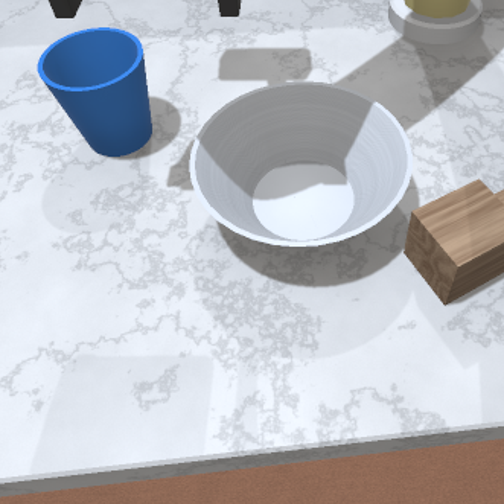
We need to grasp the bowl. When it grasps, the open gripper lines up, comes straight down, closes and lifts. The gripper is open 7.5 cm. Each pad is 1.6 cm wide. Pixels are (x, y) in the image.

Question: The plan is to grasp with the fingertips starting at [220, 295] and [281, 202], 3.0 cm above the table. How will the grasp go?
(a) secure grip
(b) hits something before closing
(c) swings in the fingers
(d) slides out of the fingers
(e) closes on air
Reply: c
